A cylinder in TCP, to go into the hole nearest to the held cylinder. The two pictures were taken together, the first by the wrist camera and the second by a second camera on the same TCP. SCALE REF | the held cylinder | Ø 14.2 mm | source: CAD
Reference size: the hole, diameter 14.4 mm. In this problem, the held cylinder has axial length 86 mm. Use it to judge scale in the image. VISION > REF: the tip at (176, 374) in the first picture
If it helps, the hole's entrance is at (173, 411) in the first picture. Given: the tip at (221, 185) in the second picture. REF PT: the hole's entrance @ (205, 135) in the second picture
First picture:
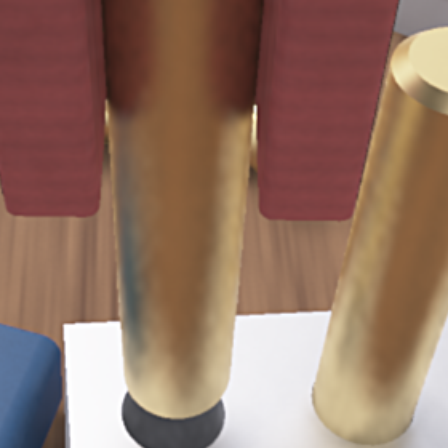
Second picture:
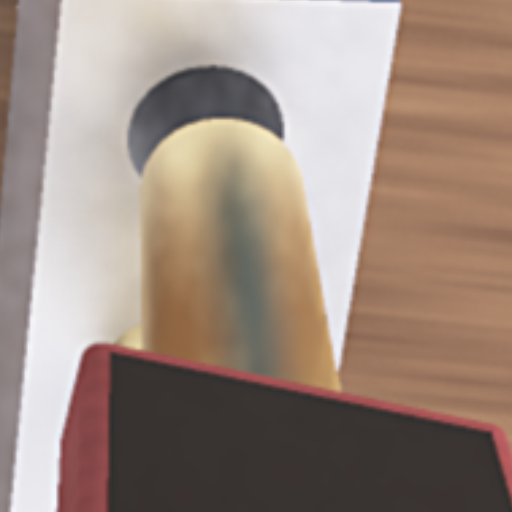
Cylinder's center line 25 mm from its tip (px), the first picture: (178, 272)
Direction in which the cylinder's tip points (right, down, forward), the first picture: [0.00, 0.60, 0.80]
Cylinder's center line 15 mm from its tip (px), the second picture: (229, 270)
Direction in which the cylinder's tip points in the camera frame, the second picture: [0.08, -0.32, 0.94]
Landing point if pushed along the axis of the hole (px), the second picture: (205, 135)
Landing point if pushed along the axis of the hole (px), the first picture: (173, 411)
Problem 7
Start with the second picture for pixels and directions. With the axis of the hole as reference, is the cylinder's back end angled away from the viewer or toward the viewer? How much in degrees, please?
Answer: 6° toward
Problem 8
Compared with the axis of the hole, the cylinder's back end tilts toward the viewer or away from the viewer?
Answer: Toward
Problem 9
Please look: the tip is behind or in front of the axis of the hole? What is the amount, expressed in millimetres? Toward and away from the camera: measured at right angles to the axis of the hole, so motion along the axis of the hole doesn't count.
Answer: 0.0 mm
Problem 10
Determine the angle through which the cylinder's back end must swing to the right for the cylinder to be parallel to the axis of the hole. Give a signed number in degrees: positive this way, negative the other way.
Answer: 5
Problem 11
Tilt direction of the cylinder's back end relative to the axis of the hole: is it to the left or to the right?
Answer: Left
